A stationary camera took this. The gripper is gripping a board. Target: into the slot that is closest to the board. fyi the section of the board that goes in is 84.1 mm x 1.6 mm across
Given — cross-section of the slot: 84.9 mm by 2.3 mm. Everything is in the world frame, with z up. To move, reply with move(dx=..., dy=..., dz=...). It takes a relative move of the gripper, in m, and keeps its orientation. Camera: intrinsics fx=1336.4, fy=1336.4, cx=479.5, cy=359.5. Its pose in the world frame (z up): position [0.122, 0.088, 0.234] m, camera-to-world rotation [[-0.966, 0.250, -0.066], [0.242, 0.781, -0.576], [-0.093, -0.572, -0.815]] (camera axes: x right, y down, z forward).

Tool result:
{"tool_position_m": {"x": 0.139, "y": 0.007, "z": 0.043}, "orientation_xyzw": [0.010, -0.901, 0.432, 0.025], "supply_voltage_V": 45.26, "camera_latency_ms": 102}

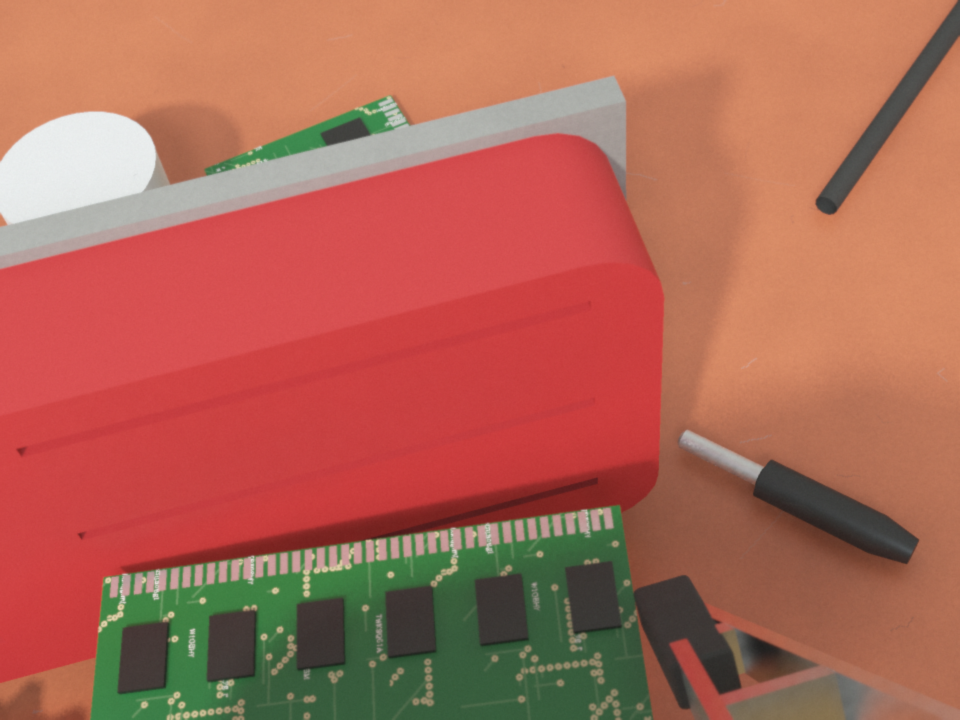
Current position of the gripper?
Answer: {"x": 0.139, "y": 0.007, "z": 0.043}
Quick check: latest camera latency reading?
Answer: 102 ms
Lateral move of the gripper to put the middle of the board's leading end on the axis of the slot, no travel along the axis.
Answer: move(dx=0.000, dy=0.000, dz=0.007)
